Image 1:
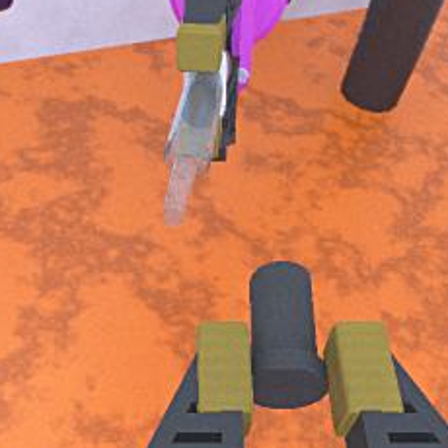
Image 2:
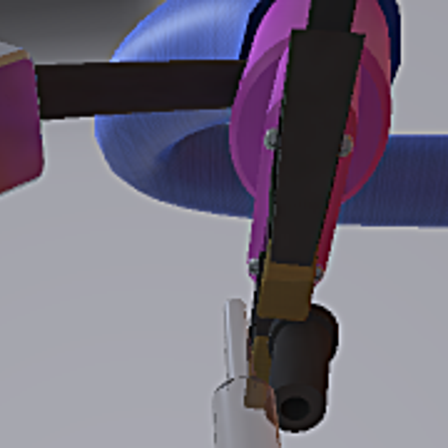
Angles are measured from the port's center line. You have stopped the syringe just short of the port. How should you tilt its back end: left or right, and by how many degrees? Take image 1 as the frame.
Left, 3°

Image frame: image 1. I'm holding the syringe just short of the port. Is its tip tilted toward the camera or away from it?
Toward the camera.

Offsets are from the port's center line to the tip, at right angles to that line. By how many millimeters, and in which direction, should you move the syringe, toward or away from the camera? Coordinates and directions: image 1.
16.4 mm away from the camera

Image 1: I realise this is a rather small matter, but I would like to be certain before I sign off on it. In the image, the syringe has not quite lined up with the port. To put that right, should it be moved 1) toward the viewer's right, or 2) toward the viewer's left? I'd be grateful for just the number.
1
